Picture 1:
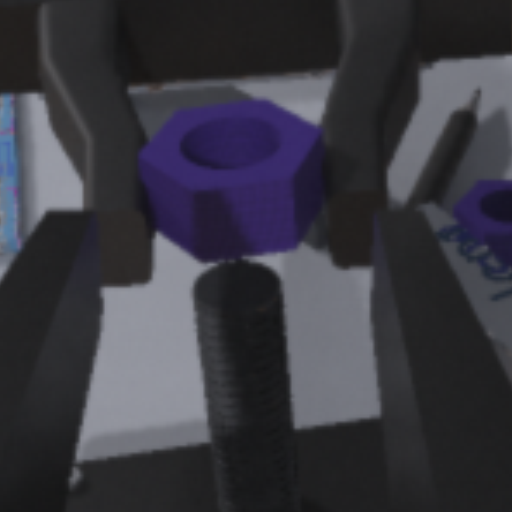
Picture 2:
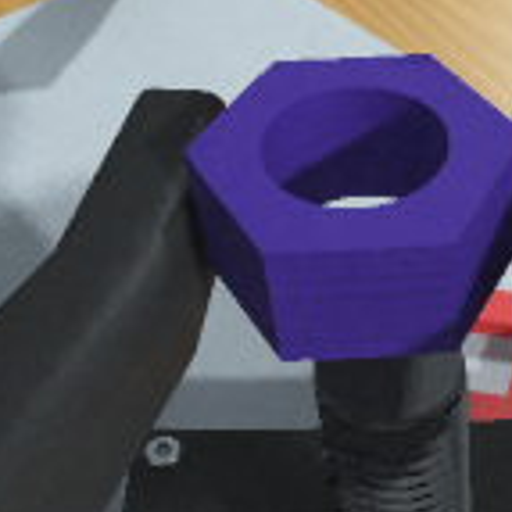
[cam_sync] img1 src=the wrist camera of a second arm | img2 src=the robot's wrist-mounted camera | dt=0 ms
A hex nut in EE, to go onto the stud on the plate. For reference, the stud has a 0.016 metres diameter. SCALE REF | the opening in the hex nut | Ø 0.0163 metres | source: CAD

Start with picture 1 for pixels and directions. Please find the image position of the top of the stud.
(236, 284)
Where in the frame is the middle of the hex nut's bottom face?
(238, 213)
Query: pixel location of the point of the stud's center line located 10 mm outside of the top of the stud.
(231, 237)
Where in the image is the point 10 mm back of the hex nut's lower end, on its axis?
(233, 161)
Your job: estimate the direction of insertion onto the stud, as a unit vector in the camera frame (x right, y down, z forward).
[0.07, 0.83, 0.56]
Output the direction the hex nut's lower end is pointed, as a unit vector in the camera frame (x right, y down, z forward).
[0.07, 0.83, 0.56]
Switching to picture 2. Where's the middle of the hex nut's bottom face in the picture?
(364, 254)
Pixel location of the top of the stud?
(388, 364)
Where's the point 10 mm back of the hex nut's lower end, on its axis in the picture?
(357, 175)
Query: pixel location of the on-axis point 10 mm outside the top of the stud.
(382, 299)
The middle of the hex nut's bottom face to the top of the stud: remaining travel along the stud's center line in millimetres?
15.2 mm
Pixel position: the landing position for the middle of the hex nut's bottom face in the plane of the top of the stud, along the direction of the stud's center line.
(374, 356)
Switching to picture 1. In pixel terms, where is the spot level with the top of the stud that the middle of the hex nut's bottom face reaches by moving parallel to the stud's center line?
(245, 287)
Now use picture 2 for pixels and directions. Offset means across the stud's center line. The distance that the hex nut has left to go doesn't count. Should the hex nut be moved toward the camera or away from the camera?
toward the camera
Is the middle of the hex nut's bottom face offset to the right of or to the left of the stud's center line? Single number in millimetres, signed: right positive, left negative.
-1.3
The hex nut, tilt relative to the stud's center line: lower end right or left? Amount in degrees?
0°
